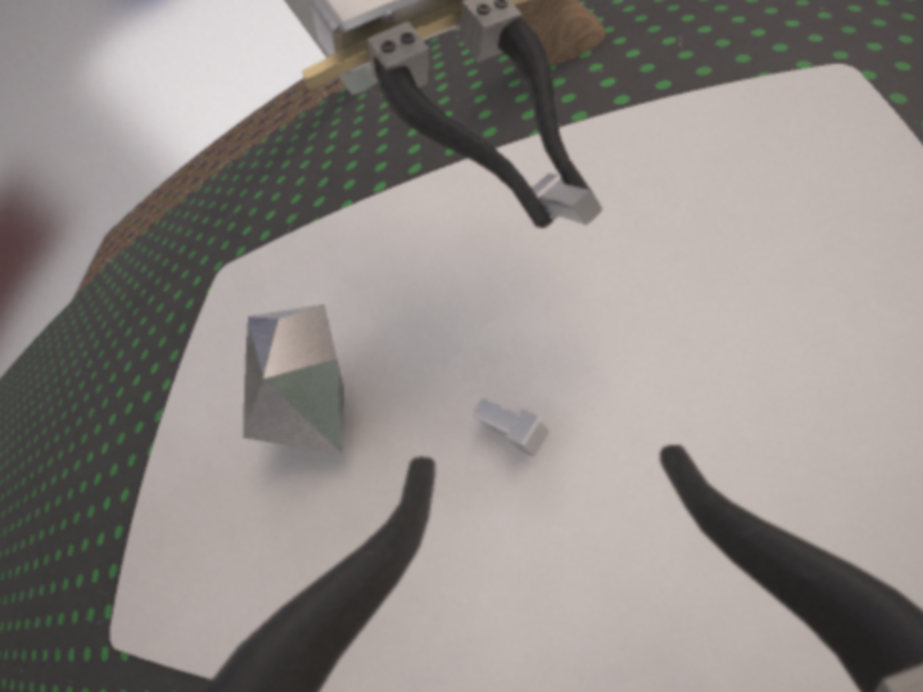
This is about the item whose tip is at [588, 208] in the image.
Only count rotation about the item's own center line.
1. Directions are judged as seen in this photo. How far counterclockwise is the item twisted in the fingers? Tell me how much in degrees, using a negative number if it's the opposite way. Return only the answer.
15
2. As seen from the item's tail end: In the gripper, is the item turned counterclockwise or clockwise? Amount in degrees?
Clockwise, 15°
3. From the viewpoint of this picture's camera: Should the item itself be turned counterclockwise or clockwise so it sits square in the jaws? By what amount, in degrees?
Clockwise, 15°
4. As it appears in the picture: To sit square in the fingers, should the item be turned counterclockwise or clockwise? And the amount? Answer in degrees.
Clockwise, 15°
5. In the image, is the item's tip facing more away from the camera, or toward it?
Toward
